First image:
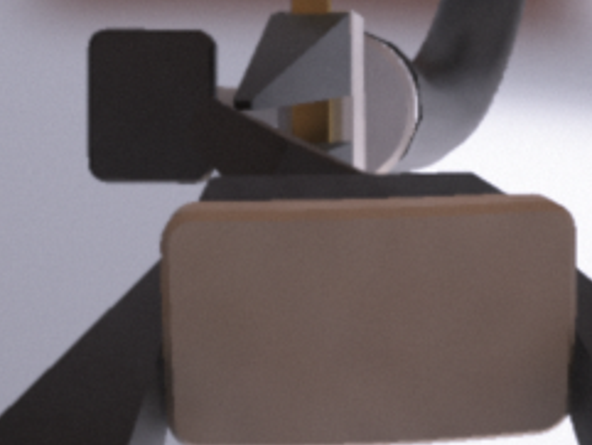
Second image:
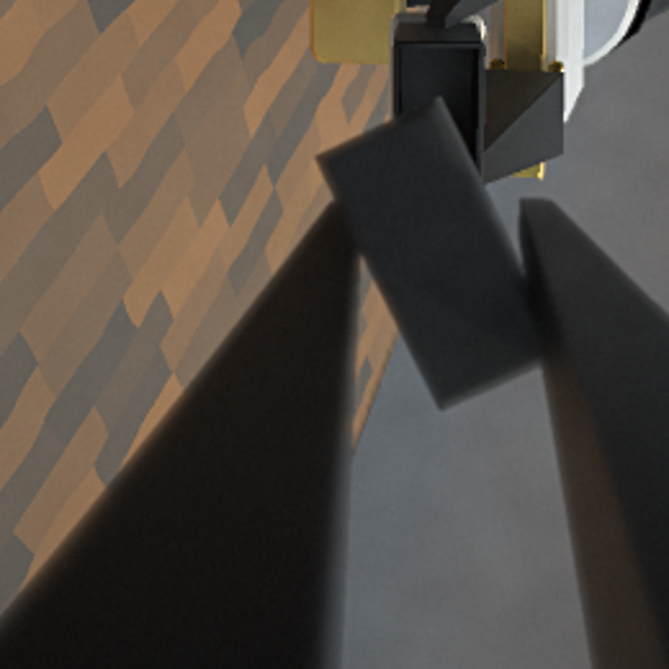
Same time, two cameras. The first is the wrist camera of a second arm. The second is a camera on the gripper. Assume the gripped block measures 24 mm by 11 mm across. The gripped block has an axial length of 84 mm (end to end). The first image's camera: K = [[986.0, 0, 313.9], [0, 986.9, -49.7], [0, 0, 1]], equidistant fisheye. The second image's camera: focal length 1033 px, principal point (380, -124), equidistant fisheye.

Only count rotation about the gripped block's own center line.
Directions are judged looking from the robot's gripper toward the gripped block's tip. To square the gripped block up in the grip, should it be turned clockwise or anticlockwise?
Clockwise
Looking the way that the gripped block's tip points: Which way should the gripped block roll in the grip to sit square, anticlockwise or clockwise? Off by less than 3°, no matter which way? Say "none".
Clockwise
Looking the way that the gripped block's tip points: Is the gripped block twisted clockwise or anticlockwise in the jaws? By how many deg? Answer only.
26° anticlockwise
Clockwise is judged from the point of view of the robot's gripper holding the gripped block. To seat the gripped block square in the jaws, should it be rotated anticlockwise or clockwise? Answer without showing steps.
Clockwise
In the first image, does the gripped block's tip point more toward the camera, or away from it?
Toward
